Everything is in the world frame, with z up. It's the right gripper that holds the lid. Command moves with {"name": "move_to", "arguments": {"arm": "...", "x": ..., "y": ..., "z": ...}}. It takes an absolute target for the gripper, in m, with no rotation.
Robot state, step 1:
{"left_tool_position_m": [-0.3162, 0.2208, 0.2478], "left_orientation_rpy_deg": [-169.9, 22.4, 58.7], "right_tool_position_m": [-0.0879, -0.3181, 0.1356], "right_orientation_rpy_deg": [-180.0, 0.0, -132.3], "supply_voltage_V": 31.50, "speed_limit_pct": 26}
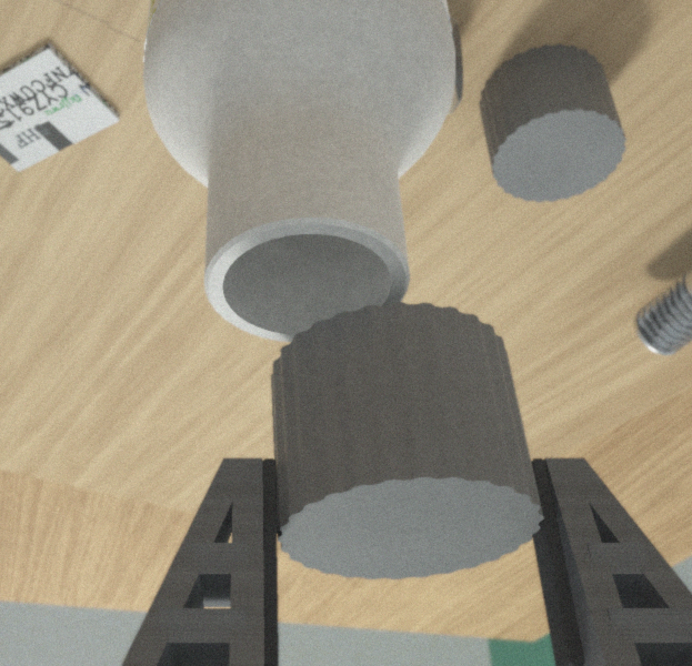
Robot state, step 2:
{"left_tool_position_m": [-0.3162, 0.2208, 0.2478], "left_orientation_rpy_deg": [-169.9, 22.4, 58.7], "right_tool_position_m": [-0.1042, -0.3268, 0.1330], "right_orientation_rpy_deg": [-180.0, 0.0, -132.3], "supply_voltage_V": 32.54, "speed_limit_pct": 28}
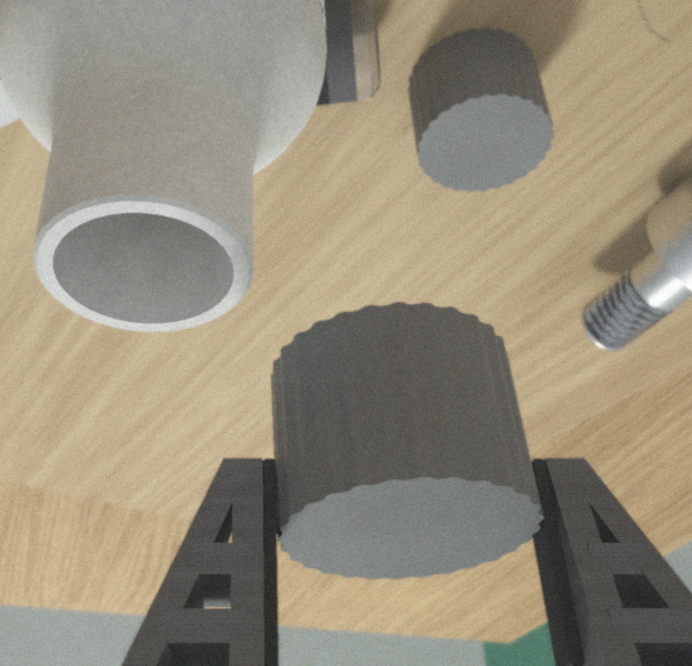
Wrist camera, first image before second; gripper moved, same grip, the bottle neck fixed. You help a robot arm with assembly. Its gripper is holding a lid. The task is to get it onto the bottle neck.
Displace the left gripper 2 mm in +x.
{"name": "move_to", "arguments": {"arm": "left", "x": -0.3142, "y": 0.2208, "z": 0.2478}}
